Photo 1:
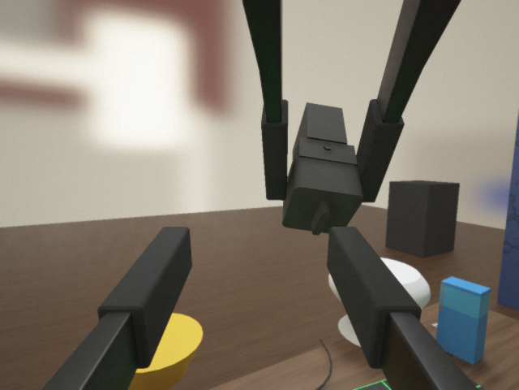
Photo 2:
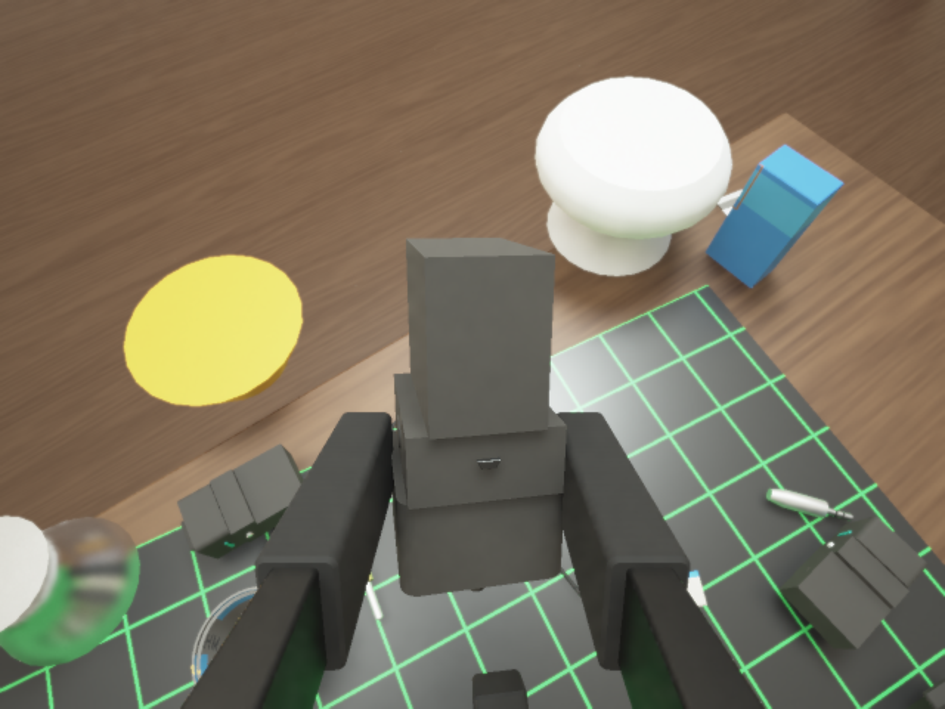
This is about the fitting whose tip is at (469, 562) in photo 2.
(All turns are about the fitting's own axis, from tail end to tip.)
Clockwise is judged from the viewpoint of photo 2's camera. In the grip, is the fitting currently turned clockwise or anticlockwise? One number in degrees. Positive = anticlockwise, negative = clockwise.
11
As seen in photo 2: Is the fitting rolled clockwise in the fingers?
no
